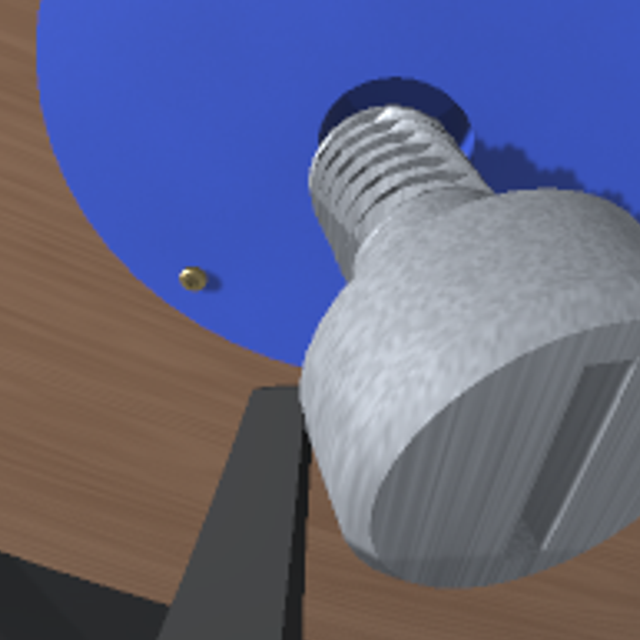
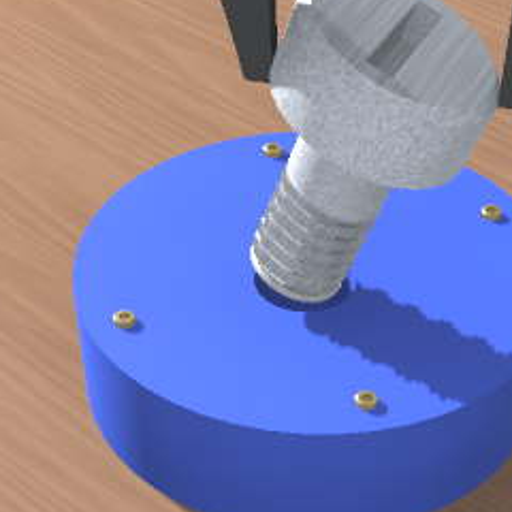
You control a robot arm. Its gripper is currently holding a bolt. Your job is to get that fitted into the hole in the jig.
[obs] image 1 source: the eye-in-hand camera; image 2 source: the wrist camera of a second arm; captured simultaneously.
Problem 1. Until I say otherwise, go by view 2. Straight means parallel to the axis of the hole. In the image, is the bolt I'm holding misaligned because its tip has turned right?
No

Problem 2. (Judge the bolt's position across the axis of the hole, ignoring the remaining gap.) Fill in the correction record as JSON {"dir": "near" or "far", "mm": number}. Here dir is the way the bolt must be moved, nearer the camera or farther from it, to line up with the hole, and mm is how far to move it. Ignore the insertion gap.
{"dir": "far", "mm": 1.1}

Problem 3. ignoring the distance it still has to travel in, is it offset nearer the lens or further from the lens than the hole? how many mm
nearer the lens, 1.1 mm

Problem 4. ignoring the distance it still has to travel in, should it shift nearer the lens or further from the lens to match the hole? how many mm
further from the lens, 1.1 mm

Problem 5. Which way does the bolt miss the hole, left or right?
left

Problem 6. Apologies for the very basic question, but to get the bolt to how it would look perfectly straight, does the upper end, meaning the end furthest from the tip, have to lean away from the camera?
Yes

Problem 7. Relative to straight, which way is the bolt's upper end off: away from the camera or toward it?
Its upper end is off toward the camera.

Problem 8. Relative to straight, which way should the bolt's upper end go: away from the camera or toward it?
Its upper end should go away from the camera.
